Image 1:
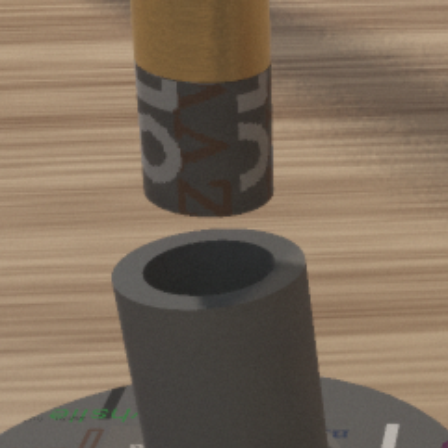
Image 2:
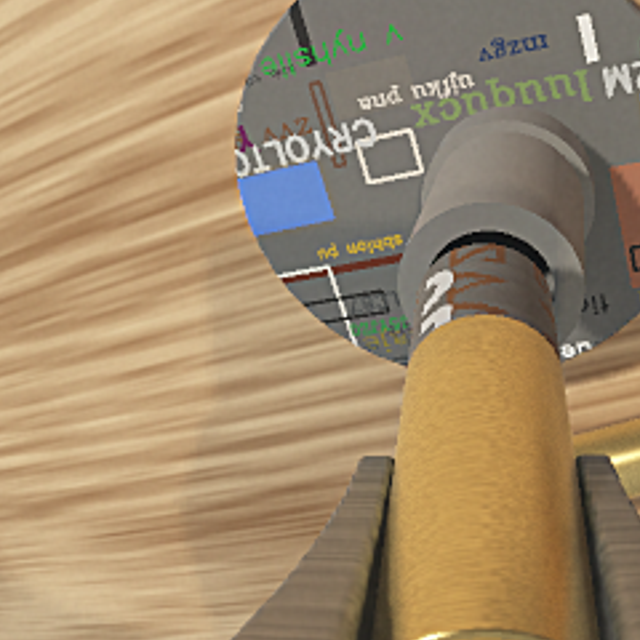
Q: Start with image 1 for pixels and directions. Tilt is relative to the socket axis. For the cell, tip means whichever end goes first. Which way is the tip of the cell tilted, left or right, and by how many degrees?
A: Left, 5 degrees

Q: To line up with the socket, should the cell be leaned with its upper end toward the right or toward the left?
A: Its upper end should be leaned toward the left.

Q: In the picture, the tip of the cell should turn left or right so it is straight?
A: right

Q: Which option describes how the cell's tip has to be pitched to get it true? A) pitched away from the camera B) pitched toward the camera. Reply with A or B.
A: B

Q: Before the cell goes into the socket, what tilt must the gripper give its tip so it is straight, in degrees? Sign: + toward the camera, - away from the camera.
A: +2°

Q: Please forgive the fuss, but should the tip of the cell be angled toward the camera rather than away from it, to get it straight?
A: Yes

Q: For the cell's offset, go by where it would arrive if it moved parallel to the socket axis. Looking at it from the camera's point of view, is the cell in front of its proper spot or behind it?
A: behind

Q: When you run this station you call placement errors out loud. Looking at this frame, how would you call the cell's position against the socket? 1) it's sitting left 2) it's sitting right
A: 2
